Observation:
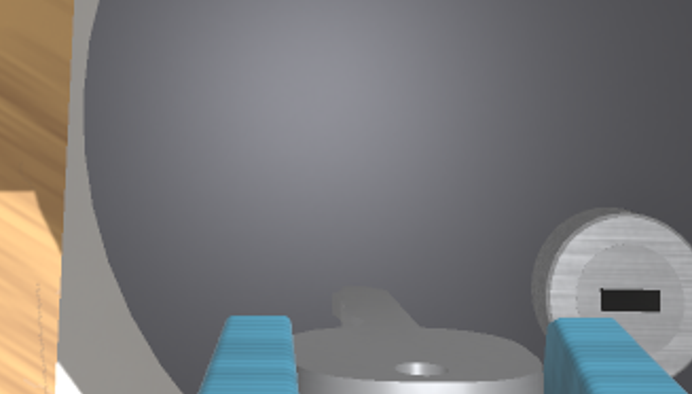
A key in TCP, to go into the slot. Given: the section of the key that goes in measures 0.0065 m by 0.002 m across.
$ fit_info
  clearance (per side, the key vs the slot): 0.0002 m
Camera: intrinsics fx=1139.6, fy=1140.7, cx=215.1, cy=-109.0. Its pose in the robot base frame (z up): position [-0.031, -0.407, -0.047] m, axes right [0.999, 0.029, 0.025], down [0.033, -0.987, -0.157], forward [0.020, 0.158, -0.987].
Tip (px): [353, 295]
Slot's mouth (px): [630, 300]
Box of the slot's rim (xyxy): [600, 288, 660, 312]
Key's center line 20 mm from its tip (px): [379, 332]
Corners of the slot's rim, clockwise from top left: [600, 288], [659, 290], [660, 312], [600, 310]
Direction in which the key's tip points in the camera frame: [0.00, 0.18, 0.98]
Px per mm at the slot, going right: 8.7
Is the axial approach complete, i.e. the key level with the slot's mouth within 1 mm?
No
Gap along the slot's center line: 3.9 mm
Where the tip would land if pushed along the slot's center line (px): [348, 288]
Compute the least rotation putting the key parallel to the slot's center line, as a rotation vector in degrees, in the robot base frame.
[1, 1, 0]
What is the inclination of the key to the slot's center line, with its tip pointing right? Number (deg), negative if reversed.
1
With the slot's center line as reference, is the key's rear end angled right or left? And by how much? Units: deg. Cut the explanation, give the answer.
1° left
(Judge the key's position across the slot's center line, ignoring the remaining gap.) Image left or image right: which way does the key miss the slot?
Image left
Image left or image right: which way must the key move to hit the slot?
Image right
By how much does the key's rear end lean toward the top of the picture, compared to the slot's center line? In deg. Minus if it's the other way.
1
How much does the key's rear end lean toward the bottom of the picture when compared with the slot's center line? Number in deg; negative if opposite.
-1
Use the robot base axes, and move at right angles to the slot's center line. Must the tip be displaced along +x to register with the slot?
Yes
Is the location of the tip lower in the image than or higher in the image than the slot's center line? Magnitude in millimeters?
1.4 mm higher
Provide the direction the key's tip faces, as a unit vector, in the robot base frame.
[0.02, -0.02, -1.00]
